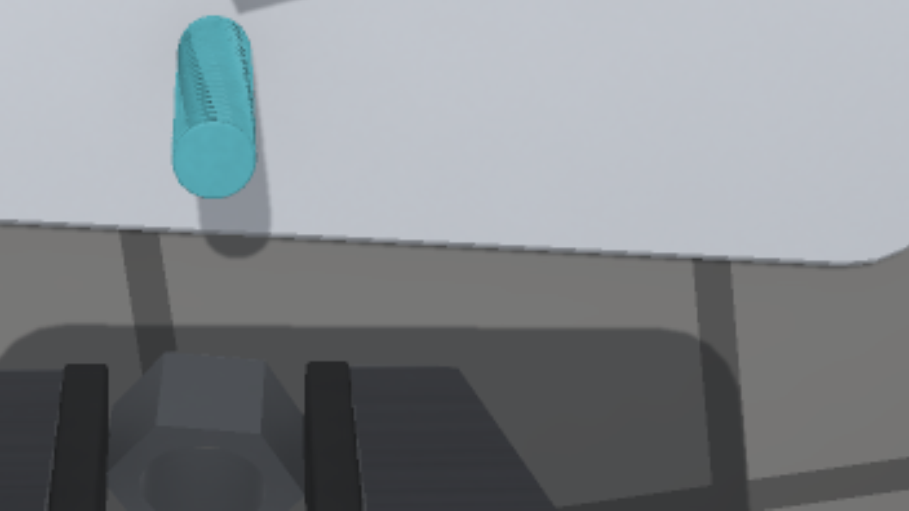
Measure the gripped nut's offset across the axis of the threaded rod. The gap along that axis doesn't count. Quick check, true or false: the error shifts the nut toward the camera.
False
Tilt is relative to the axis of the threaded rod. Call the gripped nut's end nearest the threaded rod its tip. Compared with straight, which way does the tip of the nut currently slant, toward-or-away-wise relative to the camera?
Toward the camera
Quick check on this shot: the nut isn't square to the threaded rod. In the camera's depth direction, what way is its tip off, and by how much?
Toward the camera, 19°
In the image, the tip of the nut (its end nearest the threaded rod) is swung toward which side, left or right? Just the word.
right
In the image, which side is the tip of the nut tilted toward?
Right
